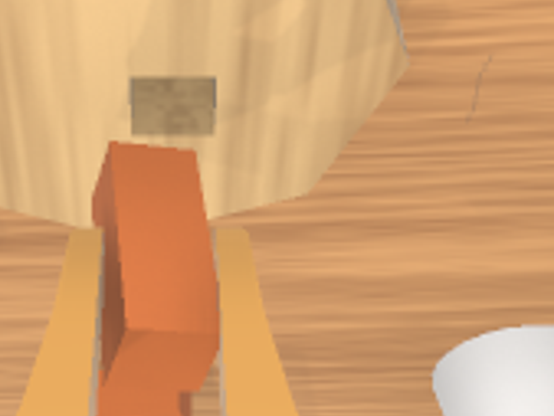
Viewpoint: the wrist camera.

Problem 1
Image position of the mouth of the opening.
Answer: (173, 107)

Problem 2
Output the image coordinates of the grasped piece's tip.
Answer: (142, 175)

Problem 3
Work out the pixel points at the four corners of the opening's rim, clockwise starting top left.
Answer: (129, 77), (216, 77), (214, 135), (131, 135)

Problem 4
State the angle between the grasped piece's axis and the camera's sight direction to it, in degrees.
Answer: 47°

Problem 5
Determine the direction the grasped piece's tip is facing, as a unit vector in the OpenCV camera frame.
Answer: [-0.10, -0.67, 0.74]

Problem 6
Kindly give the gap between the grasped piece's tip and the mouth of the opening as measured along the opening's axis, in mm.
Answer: 12.7 mm

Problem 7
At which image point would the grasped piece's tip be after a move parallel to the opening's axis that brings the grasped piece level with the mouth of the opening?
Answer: (143, 108)

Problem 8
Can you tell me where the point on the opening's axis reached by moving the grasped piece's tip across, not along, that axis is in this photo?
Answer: (173, 174)

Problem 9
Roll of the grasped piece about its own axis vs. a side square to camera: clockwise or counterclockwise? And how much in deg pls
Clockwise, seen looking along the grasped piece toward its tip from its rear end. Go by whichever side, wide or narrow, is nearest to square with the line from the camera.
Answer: Clockwise, 18°

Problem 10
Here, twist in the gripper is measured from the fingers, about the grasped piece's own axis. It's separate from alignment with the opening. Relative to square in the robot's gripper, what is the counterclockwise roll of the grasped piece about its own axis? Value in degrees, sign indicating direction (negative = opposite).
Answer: -15

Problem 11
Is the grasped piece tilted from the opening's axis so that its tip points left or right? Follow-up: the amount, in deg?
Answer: Left, 6°

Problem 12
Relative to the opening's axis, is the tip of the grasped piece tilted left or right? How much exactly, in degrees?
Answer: Left, 6°

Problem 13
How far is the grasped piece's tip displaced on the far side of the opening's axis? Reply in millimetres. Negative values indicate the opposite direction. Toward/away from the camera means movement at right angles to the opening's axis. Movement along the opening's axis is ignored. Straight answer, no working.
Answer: +0.3

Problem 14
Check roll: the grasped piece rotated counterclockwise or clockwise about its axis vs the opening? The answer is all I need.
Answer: Clockwise

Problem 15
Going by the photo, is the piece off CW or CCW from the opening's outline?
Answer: It's off 15° CW.

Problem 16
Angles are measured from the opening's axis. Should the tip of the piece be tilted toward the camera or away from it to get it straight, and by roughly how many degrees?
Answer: Toward the camera, 3°

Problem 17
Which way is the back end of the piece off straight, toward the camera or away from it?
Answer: Toward the camera, by 3°.

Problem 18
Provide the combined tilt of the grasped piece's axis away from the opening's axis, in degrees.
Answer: 6°
